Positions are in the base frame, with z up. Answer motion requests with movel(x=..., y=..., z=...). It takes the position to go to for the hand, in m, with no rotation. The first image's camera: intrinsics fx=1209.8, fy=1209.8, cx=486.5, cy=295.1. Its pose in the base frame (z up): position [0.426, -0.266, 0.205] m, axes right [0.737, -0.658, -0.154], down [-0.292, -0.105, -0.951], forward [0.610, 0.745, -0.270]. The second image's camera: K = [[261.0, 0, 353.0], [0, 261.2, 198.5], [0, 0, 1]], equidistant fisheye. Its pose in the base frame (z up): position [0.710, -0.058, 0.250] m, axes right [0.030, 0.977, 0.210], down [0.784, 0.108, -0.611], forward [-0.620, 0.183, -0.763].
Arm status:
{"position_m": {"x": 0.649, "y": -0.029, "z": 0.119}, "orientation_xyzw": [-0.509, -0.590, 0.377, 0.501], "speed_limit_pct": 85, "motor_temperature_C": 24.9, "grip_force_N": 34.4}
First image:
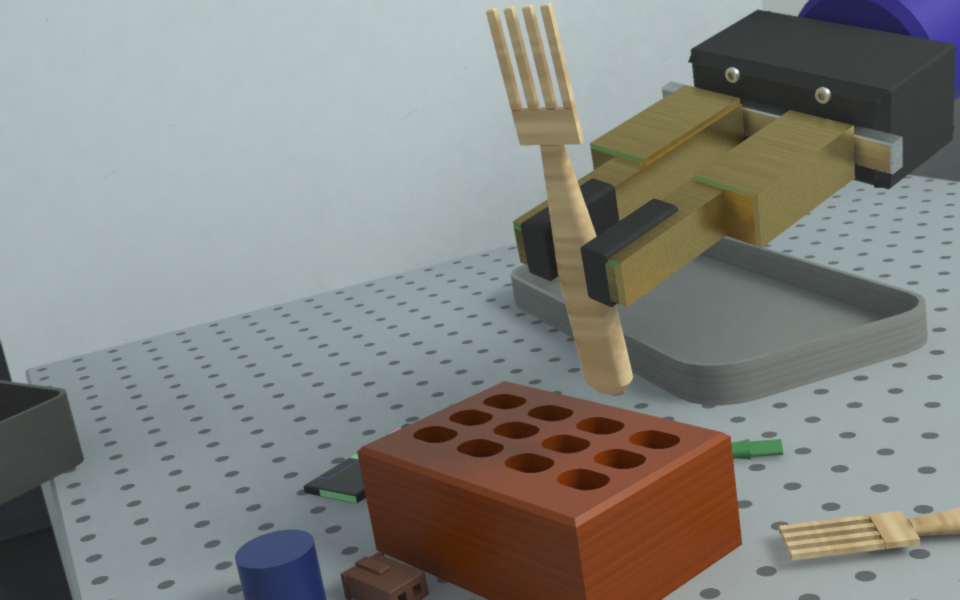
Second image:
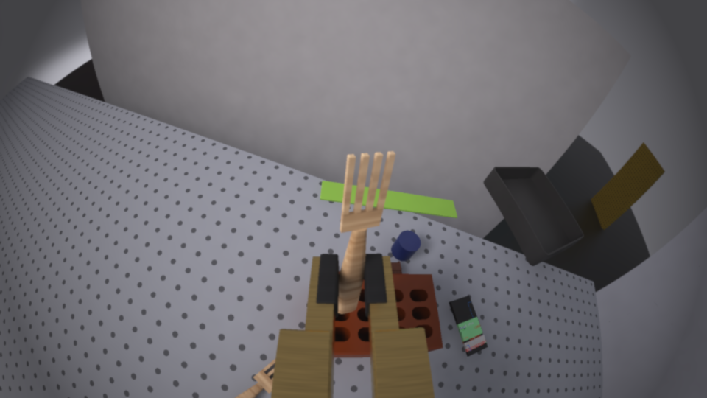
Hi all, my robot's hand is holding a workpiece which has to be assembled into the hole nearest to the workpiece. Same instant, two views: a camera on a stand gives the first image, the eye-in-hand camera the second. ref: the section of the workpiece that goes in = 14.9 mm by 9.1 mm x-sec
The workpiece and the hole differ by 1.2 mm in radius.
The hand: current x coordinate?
0.649
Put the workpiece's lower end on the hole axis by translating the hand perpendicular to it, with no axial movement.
movel(x=0.647, y=-0.030, z=0.119)
